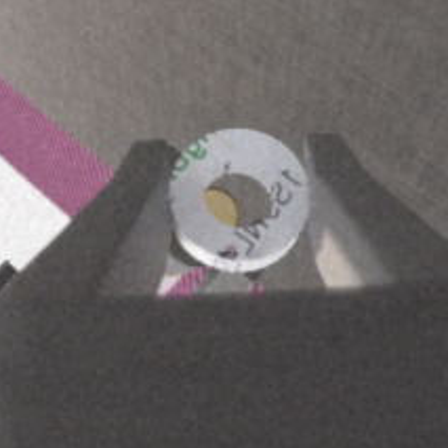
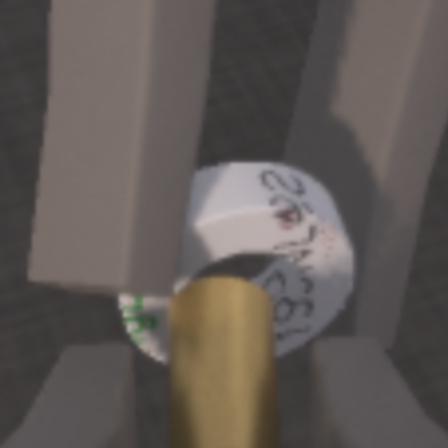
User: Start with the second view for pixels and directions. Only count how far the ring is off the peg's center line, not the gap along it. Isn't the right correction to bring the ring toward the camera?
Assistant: Yes

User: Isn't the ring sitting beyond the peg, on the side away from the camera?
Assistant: Yes

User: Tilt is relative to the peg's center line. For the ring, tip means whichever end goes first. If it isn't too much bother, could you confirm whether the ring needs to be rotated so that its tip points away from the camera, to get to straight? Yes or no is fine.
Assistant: Yes

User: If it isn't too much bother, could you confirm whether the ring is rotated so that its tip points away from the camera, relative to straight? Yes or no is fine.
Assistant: No

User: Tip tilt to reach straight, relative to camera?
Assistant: 6.8° away from the camera.

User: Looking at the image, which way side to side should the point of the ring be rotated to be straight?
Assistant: Left

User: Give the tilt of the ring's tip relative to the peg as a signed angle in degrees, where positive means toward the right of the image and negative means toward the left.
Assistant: +12.0°

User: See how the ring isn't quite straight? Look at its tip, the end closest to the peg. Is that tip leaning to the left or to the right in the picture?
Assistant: Right

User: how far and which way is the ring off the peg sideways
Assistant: 2.4 mm right

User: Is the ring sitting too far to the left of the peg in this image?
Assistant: No
